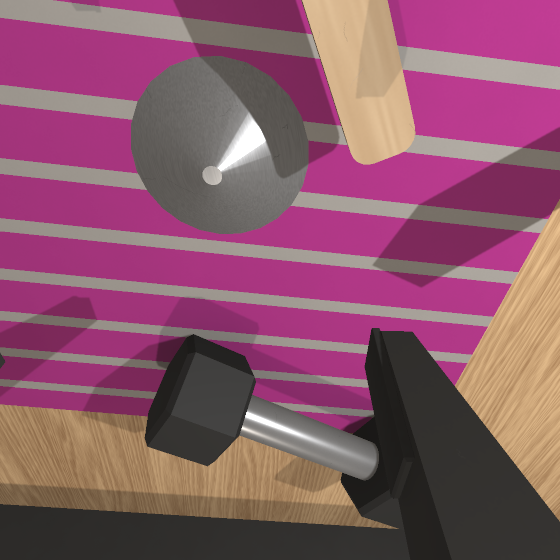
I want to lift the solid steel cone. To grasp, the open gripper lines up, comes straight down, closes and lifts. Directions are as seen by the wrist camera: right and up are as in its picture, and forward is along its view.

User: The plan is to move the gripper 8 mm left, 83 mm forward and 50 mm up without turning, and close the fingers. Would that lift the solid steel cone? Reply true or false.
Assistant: false
